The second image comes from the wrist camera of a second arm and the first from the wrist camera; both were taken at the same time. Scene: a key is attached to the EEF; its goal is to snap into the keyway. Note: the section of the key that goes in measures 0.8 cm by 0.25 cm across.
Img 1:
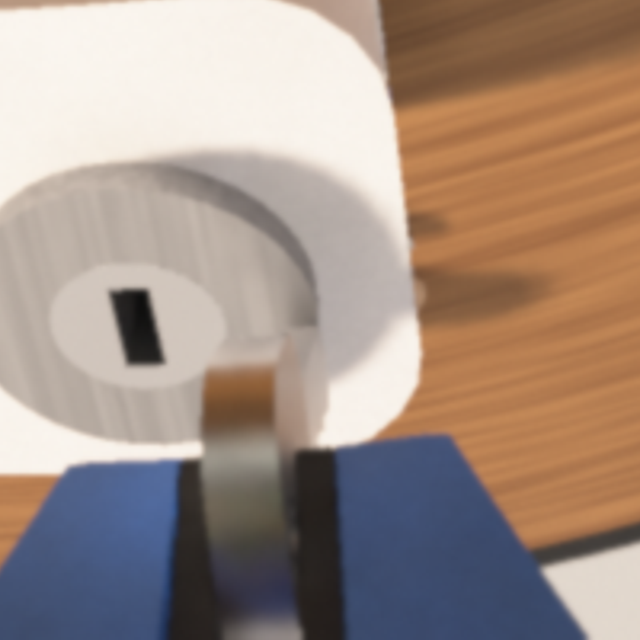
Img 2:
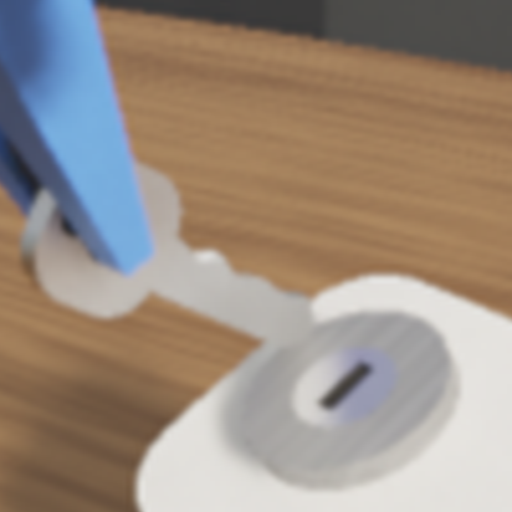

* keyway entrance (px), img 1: (137,328)
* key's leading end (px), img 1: (311,366)
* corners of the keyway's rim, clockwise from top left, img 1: (107,289), (148,286), (166,364), (126,366)
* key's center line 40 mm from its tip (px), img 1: (265,511)
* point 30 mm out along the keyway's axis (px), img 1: (99,605)
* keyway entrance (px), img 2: (345,386)
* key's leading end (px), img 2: (306,325)
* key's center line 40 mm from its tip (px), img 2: (92,228)
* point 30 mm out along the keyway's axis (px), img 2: (260,210)
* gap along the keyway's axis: 0.8 mm
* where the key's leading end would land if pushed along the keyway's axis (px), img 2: (308,329)
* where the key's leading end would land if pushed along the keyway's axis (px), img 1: (310,360)
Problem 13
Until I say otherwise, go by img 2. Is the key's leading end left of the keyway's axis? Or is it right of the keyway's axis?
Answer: left
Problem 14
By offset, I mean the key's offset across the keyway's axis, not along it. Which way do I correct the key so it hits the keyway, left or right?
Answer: right
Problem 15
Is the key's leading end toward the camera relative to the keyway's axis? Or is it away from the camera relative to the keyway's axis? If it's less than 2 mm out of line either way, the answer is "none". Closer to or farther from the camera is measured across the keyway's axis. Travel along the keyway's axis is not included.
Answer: away
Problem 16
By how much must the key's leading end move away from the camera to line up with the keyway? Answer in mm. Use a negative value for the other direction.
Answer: -14.1
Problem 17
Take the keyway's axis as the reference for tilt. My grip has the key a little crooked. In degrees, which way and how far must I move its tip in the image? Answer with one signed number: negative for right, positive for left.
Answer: 26°
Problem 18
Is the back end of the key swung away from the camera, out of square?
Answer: No
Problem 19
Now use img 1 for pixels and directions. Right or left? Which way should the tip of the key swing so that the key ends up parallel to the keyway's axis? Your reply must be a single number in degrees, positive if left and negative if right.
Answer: 6
